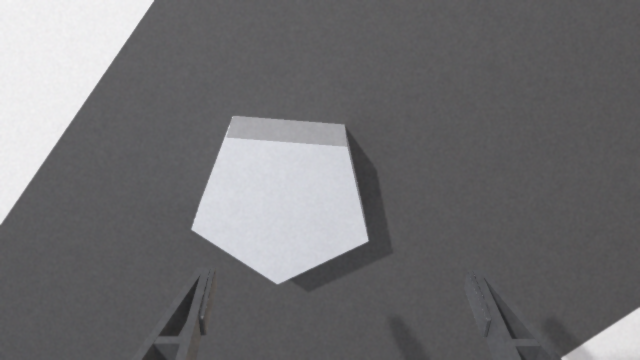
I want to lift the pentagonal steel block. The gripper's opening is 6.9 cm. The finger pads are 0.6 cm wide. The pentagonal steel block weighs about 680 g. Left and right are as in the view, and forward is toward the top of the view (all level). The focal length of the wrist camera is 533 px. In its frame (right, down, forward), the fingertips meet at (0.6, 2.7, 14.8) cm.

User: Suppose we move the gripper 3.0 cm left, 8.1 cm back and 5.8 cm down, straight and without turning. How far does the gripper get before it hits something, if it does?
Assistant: All the way

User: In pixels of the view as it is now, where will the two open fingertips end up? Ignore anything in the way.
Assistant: (188, 330) and (342, 331)

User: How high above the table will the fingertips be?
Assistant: 4.2 cm

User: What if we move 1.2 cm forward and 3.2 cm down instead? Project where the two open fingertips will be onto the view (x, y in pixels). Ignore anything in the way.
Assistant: (228, 180) and (445, 183)

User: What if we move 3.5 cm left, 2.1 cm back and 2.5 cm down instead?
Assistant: (130, 274) and (335, 276)
